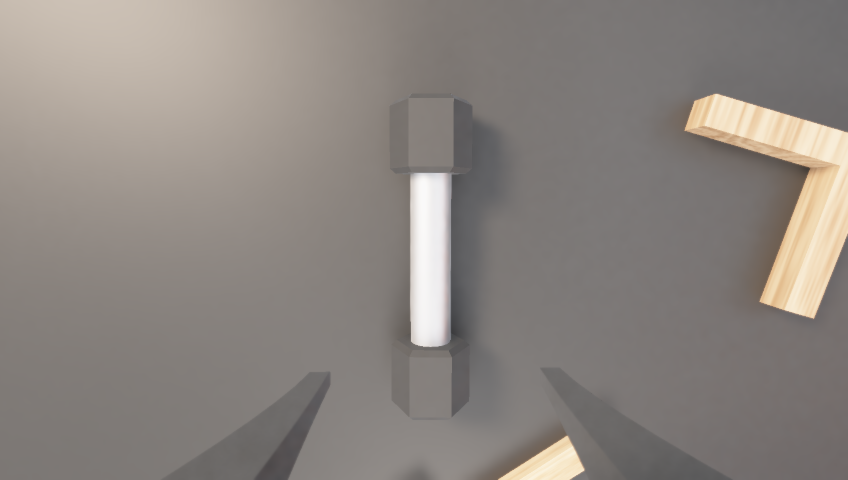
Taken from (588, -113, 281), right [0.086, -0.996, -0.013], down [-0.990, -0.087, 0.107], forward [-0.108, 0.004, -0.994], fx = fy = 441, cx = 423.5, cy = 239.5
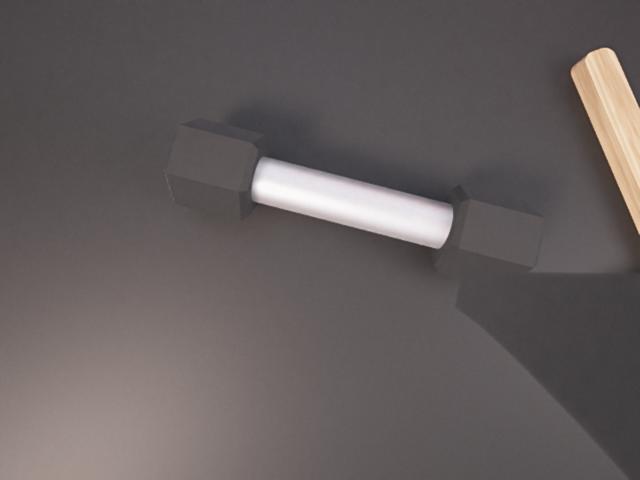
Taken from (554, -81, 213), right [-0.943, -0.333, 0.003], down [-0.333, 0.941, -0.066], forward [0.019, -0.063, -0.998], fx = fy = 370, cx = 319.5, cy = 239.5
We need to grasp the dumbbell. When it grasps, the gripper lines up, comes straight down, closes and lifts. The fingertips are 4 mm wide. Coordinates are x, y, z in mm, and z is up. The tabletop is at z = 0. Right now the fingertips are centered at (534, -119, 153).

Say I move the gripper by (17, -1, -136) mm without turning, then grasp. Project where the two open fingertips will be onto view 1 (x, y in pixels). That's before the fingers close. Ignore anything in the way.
(384, 257) and (488, 254)

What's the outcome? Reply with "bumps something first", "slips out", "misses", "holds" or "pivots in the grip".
holds

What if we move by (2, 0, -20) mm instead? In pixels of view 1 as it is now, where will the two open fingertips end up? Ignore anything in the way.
(343, 348) and (525, 345)
